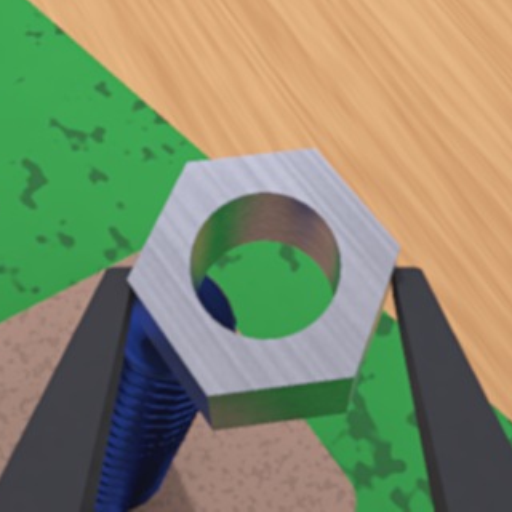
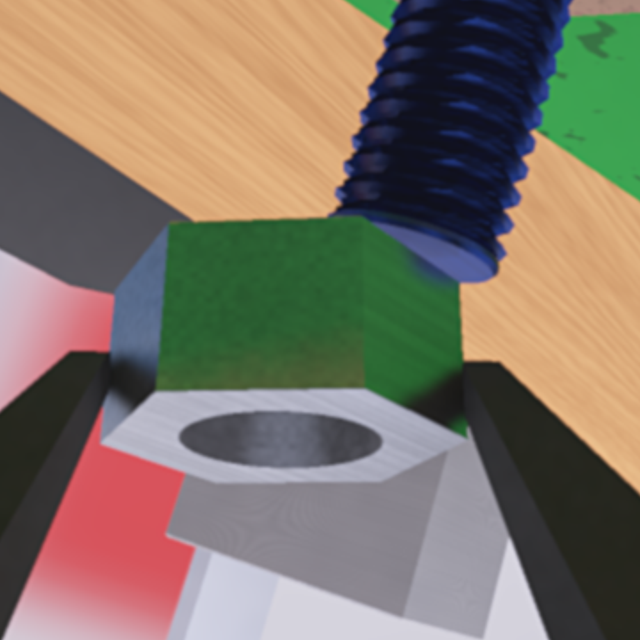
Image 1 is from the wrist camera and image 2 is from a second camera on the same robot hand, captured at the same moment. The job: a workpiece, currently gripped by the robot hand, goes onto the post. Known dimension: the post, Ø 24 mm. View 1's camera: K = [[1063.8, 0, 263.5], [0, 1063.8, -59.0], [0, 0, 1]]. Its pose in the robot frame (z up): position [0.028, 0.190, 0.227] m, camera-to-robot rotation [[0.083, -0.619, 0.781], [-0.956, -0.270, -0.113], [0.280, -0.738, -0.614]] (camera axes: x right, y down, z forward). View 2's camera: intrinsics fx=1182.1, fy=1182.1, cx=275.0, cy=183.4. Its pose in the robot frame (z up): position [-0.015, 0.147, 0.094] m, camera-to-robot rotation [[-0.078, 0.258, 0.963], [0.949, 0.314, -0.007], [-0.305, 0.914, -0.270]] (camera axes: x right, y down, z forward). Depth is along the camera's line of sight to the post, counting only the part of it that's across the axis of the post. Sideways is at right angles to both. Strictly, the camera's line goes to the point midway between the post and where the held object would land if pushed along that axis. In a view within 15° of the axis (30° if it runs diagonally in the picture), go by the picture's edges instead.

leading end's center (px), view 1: (265, 307)
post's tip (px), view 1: (174, 316)
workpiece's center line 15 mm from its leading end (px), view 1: (265, 275)
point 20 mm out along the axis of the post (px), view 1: (202, 254)
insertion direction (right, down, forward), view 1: [-0.28, 0.74, 0.61]
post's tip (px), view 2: (410, 253)
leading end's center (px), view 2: (284, 284)
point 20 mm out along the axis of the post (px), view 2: (366, 402)
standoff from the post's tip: 9.1 mm
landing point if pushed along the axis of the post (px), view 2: (305, 219)
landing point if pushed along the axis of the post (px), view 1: (251, 333)

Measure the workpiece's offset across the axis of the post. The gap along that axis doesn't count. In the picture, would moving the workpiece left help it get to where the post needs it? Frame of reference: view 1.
Yes

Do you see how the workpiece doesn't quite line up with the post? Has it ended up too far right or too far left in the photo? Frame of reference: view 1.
It's ended up too far right.

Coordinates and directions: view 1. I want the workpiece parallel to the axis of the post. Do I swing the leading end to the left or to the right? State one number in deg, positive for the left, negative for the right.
10

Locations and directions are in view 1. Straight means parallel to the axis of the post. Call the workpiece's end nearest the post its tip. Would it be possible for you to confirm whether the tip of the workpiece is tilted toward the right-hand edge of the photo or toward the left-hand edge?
It is tilted toward the right-hand edge.

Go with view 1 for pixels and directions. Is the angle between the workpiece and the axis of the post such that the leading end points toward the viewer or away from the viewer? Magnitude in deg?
17 degrees away

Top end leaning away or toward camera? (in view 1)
toward

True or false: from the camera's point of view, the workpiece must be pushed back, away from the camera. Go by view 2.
True
